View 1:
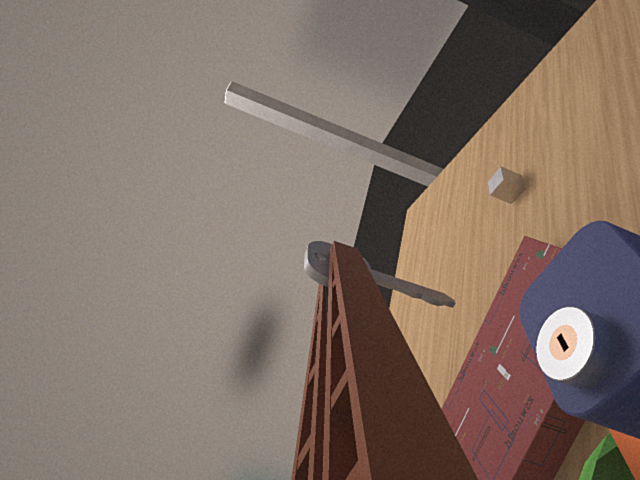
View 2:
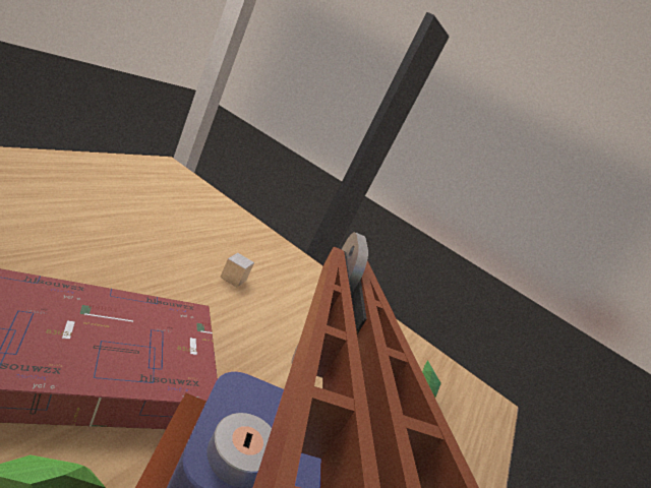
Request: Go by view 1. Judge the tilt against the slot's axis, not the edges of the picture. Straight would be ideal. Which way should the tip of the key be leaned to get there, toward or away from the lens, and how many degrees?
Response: Toward the lens, 3°

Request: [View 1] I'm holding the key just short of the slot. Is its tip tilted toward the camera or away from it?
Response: Away from the camera.

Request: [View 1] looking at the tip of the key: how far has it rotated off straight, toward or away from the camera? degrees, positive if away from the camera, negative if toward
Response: +3°

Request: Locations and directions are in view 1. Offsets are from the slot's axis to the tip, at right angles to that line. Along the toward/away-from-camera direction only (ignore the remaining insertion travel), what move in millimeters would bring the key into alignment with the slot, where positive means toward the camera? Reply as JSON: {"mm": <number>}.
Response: {"mm": -2}

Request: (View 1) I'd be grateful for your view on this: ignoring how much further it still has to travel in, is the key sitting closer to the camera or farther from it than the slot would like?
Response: closer

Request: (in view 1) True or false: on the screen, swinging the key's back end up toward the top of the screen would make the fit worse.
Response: False

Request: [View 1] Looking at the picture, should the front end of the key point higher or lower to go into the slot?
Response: lower

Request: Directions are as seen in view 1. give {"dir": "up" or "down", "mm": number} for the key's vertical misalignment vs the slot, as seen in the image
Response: {"dir": "down", "mm": 1}

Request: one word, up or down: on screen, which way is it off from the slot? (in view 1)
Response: down

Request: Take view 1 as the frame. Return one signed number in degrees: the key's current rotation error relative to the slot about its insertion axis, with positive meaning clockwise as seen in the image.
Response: -6
